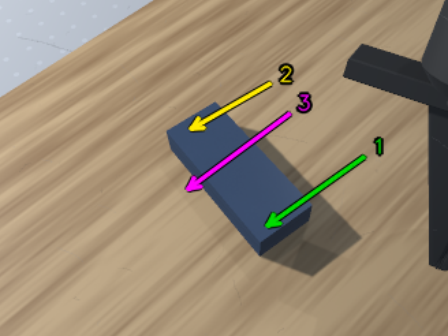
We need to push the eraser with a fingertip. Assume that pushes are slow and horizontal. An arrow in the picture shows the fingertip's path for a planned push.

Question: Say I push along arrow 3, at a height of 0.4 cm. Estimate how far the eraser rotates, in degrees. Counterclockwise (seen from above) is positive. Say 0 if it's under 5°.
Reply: 50
